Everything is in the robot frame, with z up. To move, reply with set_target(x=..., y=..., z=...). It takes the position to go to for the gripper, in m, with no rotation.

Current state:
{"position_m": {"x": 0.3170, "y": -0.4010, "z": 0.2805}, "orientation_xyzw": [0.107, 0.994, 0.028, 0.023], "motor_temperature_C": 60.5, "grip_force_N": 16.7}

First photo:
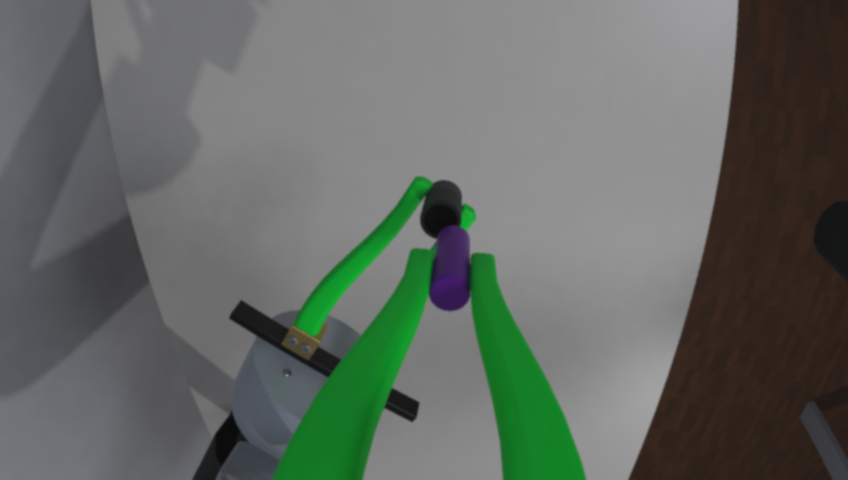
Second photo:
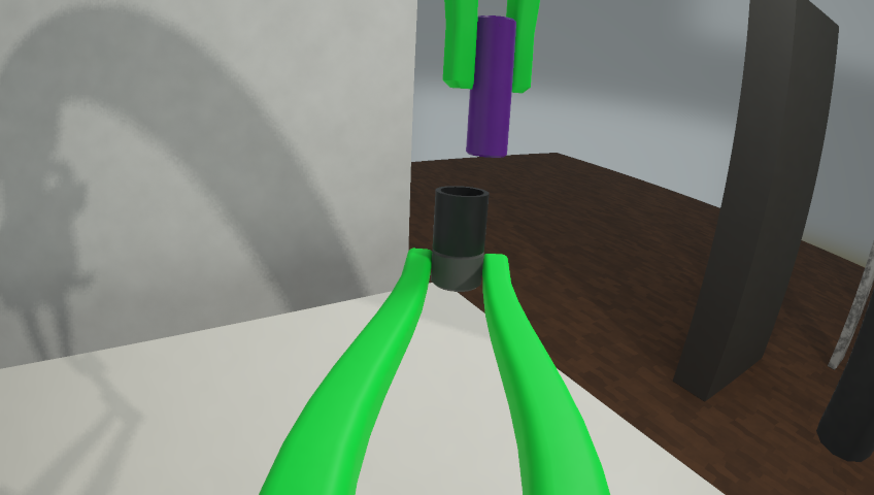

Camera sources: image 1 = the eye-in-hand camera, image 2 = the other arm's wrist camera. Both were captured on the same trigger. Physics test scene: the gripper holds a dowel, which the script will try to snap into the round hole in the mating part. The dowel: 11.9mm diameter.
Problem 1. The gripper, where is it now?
{"x": 0.3170, "y": -0.4010, "z": 0.2805}
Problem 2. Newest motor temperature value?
60.5 C
